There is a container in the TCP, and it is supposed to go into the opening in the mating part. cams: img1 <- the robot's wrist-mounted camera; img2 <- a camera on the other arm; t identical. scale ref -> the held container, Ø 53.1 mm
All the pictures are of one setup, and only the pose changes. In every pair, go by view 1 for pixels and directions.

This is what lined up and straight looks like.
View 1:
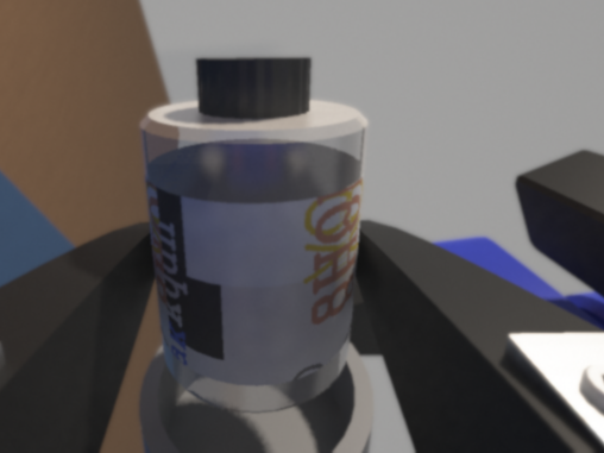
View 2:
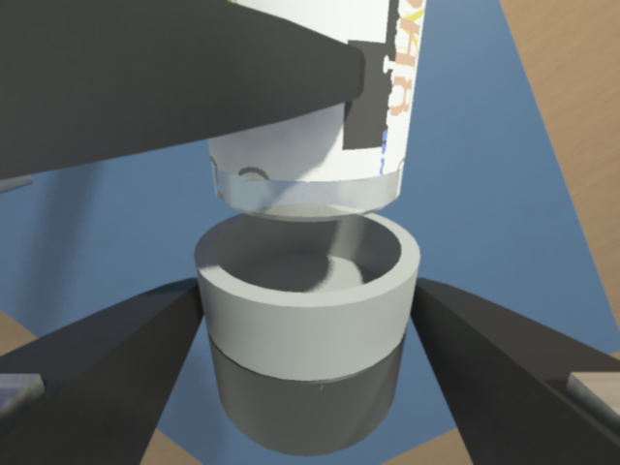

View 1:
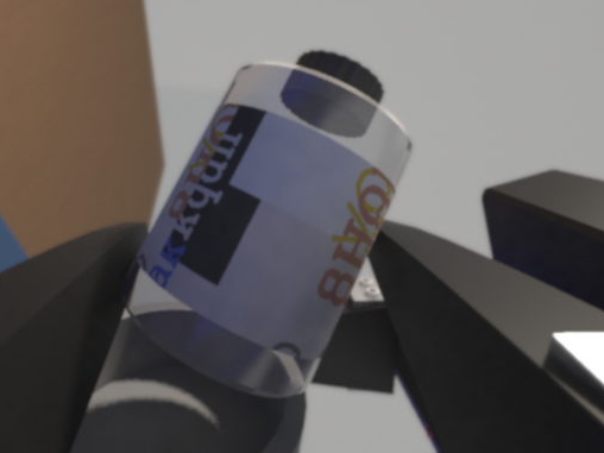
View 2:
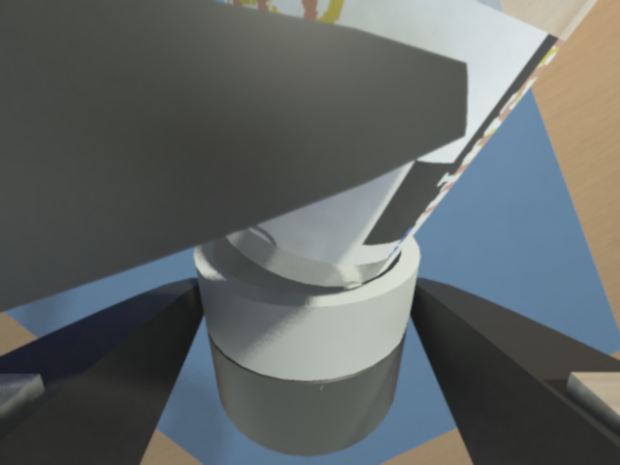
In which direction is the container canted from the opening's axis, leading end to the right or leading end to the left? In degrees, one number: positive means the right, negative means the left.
-21
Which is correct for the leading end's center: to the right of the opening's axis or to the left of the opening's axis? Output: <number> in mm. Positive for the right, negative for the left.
+8.2
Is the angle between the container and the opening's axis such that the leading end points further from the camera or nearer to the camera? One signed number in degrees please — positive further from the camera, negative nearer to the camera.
-16
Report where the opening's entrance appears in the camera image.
(176, 373)

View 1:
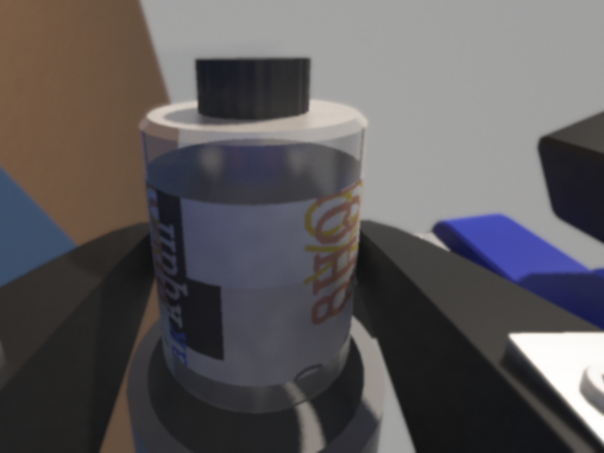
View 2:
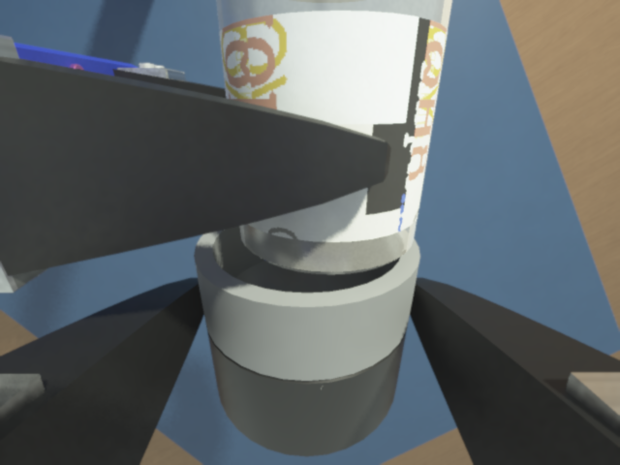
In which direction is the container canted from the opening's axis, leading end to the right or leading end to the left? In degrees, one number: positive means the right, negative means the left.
0
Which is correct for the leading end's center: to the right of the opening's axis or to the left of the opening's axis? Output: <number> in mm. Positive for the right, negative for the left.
+0.2
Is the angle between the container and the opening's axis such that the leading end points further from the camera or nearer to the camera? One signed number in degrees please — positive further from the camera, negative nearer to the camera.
0
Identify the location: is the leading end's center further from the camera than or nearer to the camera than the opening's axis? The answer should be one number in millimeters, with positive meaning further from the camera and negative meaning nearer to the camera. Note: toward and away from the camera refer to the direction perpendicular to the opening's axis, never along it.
+5.9
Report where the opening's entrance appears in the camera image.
(256, 354)
